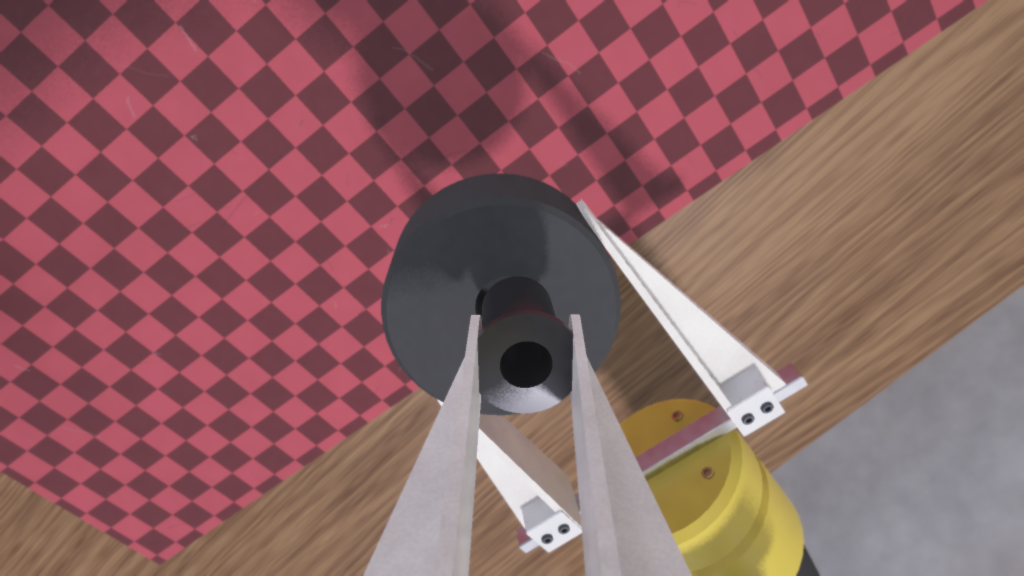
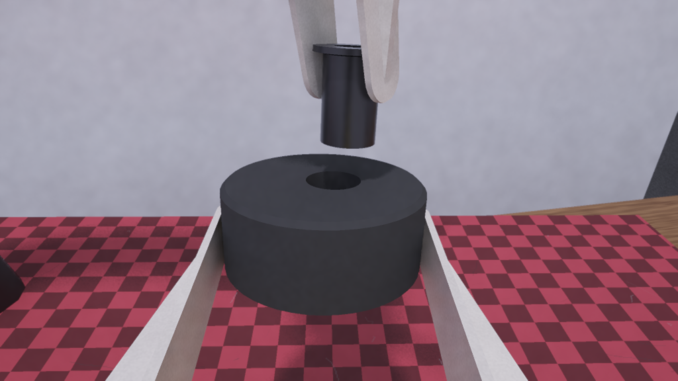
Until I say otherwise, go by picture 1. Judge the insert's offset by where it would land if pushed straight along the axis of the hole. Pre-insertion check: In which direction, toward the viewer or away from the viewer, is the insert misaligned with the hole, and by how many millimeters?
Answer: Toward the viewer, 5.2 mm
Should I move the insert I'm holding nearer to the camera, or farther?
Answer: I should move it farther.
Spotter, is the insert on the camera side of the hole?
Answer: Yes
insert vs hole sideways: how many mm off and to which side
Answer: 2.4 mm, right
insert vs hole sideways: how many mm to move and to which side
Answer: 2.4 mm, left
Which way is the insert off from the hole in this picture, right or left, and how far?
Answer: Right, 2.4 mm
